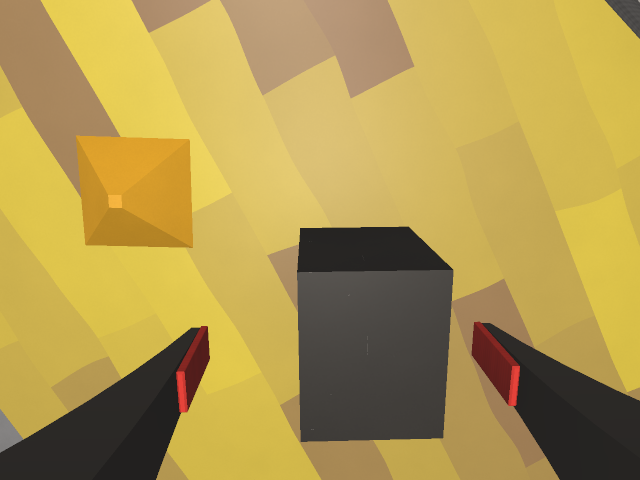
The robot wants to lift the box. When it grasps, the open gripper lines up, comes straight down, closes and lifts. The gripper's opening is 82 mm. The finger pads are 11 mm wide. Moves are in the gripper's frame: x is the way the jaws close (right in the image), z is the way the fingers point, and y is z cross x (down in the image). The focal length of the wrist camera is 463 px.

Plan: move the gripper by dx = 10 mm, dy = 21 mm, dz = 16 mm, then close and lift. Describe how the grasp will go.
The fingers miss it, and close on air.

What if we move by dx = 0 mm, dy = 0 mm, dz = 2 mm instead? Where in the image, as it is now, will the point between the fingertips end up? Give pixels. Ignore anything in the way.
[342, 337]

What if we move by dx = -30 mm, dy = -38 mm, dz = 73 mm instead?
[262, 188]

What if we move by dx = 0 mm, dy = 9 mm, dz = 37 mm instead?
[334, 319]

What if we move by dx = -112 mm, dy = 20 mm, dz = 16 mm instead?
[18, 377]

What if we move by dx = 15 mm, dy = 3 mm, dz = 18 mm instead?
[381, 325]

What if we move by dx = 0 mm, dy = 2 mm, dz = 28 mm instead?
[336, 312]

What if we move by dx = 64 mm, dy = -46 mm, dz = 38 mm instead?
[505, 178]

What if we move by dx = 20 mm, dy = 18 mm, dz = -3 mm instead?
[404, 396]
